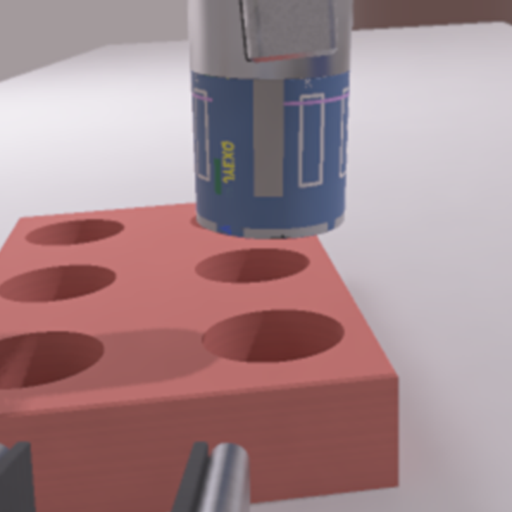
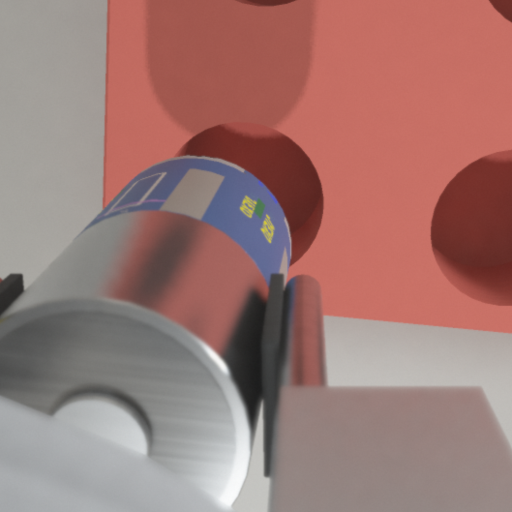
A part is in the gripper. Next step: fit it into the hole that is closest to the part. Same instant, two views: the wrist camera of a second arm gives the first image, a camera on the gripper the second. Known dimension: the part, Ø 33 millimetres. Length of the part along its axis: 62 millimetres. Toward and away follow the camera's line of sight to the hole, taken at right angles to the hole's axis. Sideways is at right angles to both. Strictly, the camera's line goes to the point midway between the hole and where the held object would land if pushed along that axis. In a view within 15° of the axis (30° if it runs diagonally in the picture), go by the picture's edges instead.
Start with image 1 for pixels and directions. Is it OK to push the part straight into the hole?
No. Swing the part's back end 4 degrees left, pivoting on its tip. Move the part 1.2 mm left and 4.8 mm farther from the camera. Then guide it straight in.
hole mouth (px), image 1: (273, 334)
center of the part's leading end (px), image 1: (270, 218)
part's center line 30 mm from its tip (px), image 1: (270, 75)
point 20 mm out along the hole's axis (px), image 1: (267, 254)
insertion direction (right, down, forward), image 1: [0.06, 0.89, 0.45]
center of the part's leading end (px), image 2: (199, 244)
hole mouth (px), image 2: (242, 203)
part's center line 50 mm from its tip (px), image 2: (126, 386)
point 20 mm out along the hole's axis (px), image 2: (232, 228)
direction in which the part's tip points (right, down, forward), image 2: [0.06, -0.35, 0.94]
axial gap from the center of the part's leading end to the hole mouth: 29.5 mm
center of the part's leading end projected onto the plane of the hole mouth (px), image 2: (219, 204)
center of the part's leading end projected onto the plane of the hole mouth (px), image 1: (278, 341)
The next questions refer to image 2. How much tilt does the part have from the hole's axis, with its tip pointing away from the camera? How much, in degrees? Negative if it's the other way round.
-4
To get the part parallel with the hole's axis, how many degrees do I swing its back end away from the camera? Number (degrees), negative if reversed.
-4
